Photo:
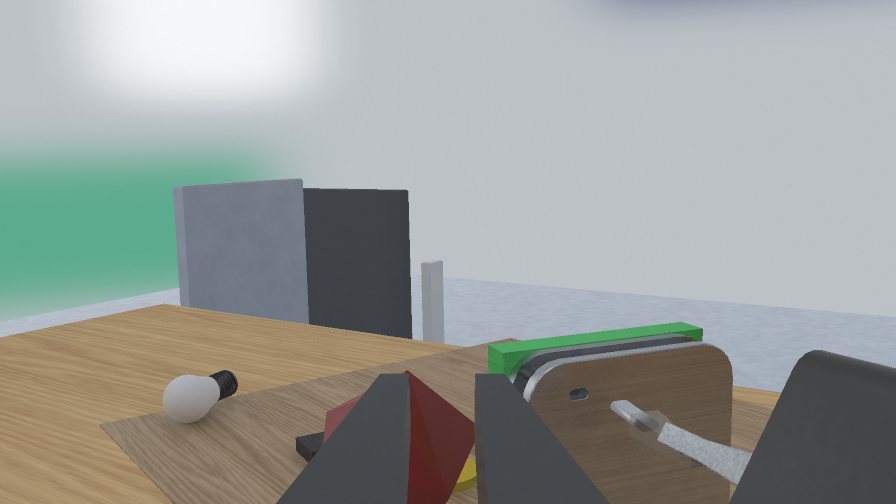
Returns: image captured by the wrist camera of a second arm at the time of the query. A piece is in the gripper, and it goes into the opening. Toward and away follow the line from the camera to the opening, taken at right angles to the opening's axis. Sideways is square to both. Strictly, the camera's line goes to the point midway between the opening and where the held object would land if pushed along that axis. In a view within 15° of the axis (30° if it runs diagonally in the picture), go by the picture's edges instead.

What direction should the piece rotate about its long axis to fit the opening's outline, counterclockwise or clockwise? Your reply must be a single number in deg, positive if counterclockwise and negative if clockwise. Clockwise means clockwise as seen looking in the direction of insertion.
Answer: 1
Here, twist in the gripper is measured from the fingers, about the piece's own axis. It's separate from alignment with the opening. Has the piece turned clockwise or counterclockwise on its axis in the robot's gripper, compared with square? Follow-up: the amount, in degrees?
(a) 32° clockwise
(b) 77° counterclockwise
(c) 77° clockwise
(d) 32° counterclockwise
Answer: d
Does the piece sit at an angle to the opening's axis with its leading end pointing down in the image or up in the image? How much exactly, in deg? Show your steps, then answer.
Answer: Leading end at (618, 404)
20 mm back along its center line: (656, 431)
If it were straight, that would be at (657, 424)
The difference has a component of 6.4 px down in the image
At about 3.48 px/mm, that's 6.4 / 3.48 = 1.8 mm
Its back end leans asin(1.8 / 20) = 5° that way, so its leading end points up in the image
Final answer: up, 5°
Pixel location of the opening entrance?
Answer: (579, 394)
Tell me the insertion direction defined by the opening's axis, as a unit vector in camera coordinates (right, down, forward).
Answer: [-0.36, -0.12, 0.92]
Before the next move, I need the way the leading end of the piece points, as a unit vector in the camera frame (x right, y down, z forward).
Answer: [-0.35, -0.22, 0.91]
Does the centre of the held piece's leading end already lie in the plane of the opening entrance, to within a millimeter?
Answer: no
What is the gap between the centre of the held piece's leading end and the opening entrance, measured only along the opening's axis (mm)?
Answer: 21.1 mm
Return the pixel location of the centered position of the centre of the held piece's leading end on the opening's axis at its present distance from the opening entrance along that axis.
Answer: (614, 413)
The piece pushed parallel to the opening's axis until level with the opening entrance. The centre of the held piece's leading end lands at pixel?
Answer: (583, 386)
